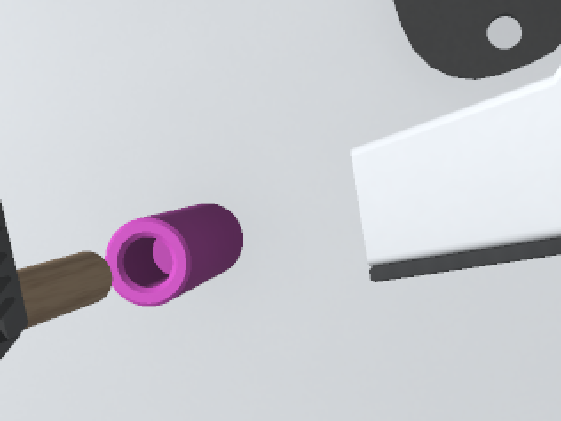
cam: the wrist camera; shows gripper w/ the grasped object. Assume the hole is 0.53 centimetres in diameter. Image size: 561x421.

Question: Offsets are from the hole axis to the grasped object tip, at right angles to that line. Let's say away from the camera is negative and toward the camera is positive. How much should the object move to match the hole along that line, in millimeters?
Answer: +2 mm

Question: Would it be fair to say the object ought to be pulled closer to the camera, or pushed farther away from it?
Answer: pulled

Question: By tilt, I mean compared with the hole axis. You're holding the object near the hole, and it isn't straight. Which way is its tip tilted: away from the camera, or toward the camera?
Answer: toward
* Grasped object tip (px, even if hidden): (90,276)
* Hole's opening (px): (146,262)
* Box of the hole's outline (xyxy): [122, 237, 171, 288]
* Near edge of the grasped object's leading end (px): (108,270)
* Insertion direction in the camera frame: [0.21, -0.17, 0.96]
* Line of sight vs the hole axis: 15.5°
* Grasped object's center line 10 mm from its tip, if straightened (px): (56,288)
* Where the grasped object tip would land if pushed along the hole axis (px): (123,264)
